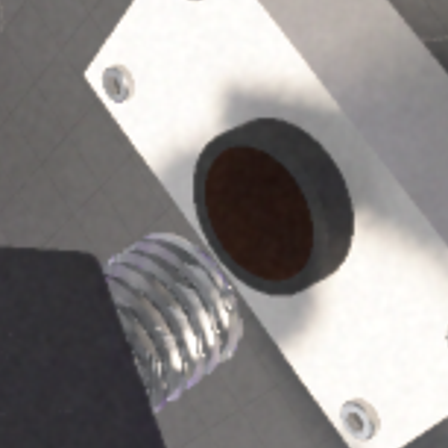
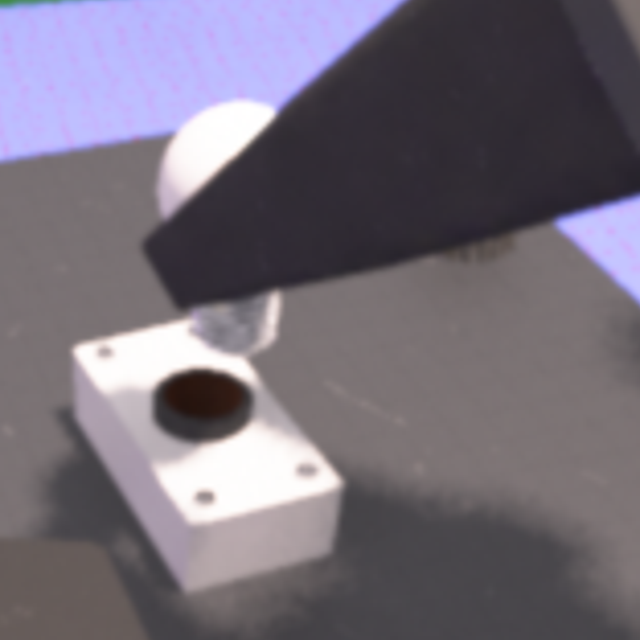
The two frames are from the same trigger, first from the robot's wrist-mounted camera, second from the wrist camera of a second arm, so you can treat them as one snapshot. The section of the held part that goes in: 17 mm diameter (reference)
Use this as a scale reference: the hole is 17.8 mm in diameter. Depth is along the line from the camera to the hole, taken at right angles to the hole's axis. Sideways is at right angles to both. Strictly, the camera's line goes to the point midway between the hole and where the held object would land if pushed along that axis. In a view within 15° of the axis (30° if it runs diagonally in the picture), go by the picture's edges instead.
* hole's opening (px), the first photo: (257, 214)
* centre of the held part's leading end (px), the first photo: (189, 294)
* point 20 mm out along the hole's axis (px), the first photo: (143, 270)
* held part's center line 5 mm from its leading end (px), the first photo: (159, 315)
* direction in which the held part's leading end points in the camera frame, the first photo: [0.75, -0.43, 0.50]
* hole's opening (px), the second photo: (203, 394)
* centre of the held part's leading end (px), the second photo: (234, 332)
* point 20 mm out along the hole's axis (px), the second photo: (209, 316)
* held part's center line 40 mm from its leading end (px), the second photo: (237, 166)
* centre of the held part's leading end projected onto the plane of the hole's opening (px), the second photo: (227, 406)
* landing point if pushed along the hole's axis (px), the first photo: (296, 238)
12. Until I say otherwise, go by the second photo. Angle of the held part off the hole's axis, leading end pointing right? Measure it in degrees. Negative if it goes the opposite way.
3.1
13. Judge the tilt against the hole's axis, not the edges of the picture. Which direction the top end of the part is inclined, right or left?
It is inclined to the left.
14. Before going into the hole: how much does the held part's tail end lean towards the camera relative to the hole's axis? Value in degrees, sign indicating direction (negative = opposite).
7.3
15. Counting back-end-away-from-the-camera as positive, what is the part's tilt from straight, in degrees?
-7.3 degrees
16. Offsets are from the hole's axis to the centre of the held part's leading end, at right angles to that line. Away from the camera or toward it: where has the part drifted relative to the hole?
Toward it
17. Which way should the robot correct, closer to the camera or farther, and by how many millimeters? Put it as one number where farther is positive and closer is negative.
+3.5 mm
